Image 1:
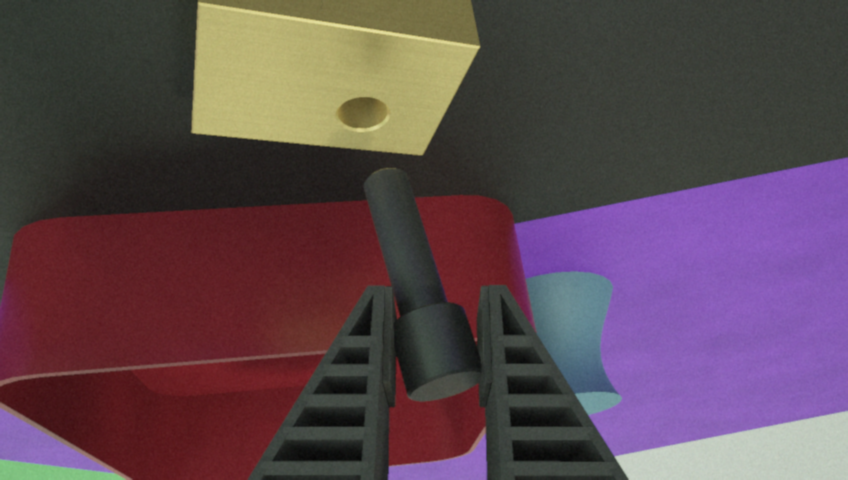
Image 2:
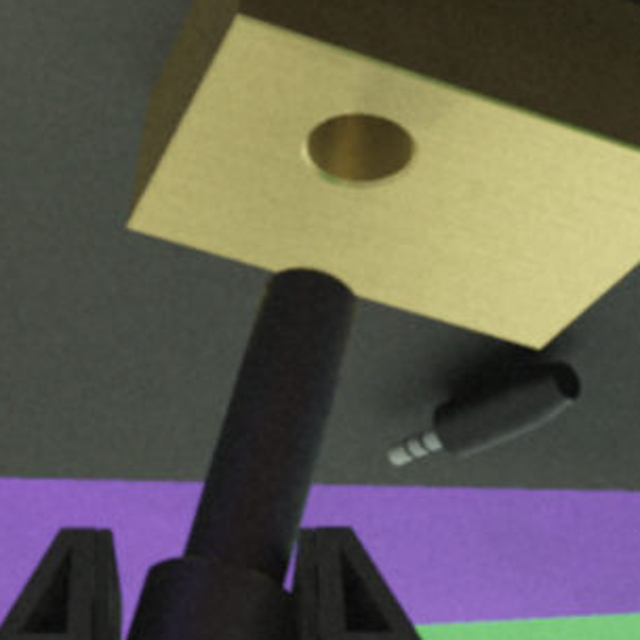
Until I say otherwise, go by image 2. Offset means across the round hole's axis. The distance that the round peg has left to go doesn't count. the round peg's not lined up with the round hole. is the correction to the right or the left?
to the right
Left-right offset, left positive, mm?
3.4 mm
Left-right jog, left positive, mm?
-3.4 mm
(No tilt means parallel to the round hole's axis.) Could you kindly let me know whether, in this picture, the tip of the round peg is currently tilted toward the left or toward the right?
The tip is tilted toward the right.
